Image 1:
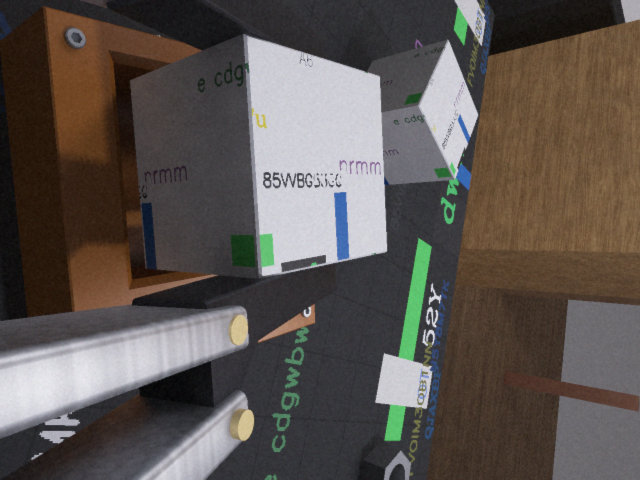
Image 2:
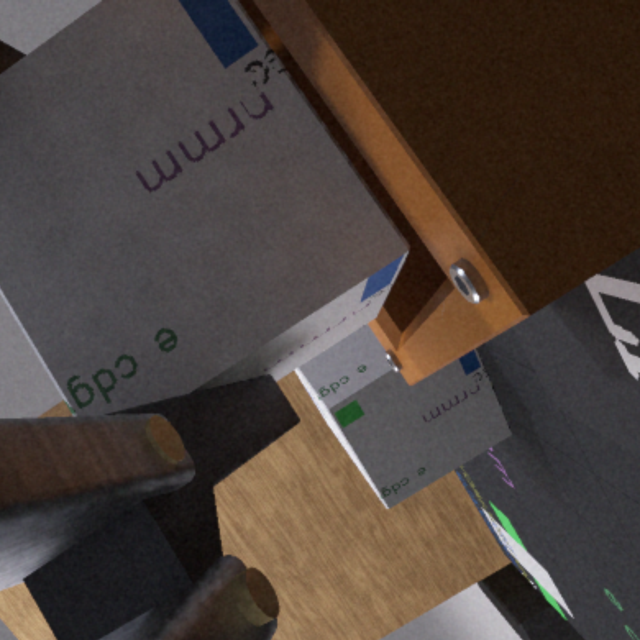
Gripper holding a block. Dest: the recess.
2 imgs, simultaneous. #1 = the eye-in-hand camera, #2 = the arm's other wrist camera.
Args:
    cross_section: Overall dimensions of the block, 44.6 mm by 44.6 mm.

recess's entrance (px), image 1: [215, 173]
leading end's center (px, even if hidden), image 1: [212, 176]
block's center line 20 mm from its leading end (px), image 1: [262, 170]
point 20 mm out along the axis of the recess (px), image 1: [265, 167]
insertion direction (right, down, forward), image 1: [-0.76, -0.01, 0.65]
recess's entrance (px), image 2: [306, 165]
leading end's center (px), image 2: [302, 158]
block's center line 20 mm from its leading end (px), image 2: [182, 238]
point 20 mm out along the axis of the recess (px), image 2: [187, 245]
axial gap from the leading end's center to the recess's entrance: 0.000 m
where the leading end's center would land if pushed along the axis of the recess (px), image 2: [303, 157]
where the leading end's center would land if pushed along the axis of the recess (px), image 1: [212, 176]

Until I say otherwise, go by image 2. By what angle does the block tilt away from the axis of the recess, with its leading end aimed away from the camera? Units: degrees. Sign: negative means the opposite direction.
0

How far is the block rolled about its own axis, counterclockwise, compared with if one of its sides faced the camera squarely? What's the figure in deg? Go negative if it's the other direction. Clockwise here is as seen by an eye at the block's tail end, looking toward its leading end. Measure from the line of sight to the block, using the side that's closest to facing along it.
18

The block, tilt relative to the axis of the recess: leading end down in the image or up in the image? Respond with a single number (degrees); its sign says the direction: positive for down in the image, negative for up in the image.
0

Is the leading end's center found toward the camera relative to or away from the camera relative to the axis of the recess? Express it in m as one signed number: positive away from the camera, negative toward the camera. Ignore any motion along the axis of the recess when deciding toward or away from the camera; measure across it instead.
-0.001

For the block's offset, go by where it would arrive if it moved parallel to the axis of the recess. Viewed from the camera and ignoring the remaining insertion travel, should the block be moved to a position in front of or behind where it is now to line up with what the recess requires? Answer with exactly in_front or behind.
behind
